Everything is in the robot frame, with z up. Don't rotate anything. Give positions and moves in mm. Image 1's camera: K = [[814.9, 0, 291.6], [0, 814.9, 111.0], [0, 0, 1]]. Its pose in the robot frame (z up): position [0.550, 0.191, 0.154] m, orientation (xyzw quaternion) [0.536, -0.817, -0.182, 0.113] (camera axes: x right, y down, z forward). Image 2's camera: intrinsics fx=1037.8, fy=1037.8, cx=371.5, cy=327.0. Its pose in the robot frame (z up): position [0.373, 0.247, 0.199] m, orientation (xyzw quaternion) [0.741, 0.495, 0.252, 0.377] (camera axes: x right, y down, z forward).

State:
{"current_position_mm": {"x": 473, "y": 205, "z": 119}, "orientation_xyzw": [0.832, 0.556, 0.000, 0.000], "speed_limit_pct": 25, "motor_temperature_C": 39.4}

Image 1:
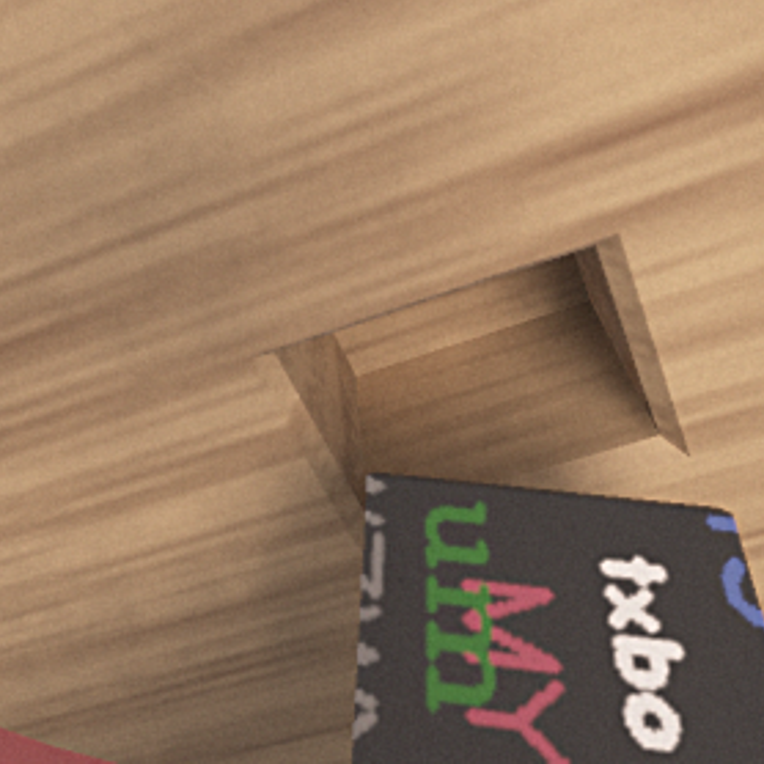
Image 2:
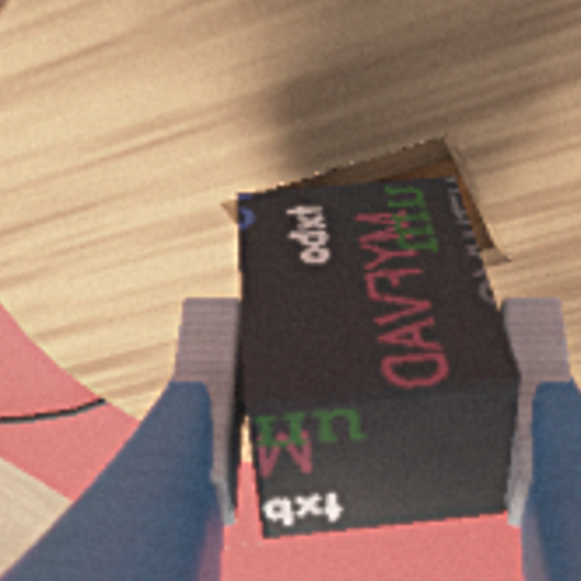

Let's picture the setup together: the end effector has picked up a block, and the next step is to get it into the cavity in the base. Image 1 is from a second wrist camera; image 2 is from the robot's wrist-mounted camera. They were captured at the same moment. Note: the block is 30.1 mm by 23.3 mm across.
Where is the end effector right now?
{"x": 473, "y": 205, "z": 119}
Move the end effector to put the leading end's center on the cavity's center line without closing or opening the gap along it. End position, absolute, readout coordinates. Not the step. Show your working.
Now at {"x": 473, "y": 205, "z": 119}
Move by {"x": 8, "y": 0, "z": 0}
x: 473 + 8 = 481
y: 205 + 0 = 205
z: 119 + 0 = 119
Final answer: {"x": 481, "y": 205, "z": 119}
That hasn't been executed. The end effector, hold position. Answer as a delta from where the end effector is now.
{"x": 0, "y": 0, "z": 0}
